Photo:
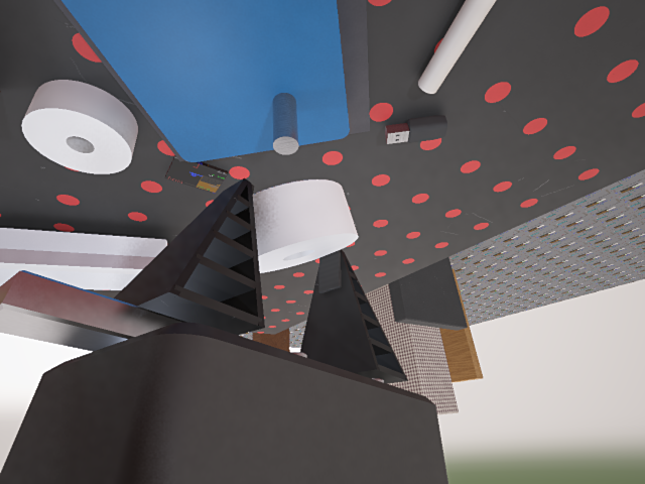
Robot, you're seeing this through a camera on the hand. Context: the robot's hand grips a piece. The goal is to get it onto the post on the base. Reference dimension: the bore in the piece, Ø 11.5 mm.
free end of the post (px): (285, 146)
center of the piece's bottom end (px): (284, 206)
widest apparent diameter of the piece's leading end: 122 px
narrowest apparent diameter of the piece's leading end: 39 px
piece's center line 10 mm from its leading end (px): (292, 232)
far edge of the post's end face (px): (286, 154)
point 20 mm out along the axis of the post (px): (287, 186)
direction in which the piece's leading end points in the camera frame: [-0.29, -0.94, 0.18]
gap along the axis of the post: 29 mm
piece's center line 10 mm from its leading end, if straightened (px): (285, 230)
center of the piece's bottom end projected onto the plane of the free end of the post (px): (283, 145)
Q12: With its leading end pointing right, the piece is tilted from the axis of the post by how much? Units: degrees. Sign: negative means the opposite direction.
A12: -14
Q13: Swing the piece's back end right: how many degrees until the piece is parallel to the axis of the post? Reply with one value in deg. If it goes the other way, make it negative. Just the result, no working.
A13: -14
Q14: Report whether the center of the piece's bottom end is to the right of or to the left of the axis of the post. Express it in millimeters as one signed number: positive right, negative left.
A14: -1
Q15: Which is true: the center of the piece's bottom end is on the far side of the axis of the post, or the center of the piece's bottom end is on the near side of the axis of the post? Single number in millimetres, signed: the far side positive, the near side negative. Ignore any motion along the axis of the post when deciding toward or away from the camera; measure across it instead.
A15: 0
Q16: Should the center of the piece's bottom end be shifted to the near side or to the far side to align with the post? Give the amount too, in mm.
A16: 0 mm
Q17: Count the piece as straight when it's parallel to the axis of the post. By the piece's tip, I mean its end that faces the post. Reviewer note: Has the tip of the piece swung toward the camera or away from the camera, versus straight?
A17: The tip has swung 15° toward the camera.
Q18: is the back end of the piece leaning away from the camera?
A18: yes
